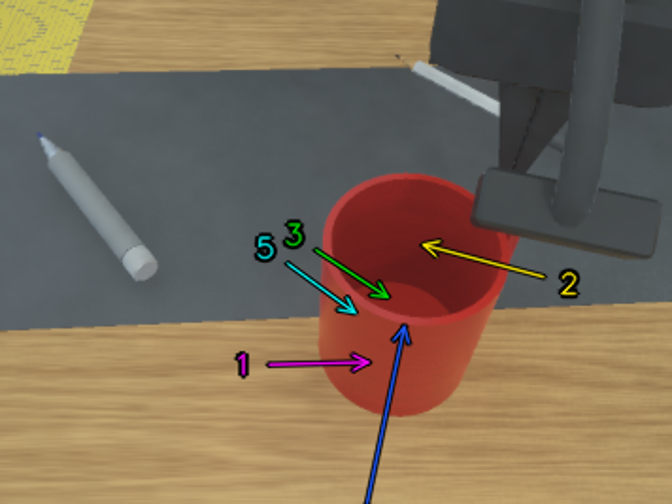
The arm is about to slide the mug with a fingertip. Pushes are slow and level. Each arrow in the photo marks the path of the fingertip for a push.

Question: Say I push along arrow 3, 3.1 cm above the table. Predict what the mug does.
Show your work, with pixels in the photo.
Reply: The push goes from (315, 250) to (387, 297).
In the photo, it goes mostly right.
The center of mass is at (411, 300). Projected to the push's height, it's at (408, 309).
The push's line passes through the center of mass.
Pushing right, through the center of mass, slides it with almost no turn.
Answer: It slides along with almost no turn.
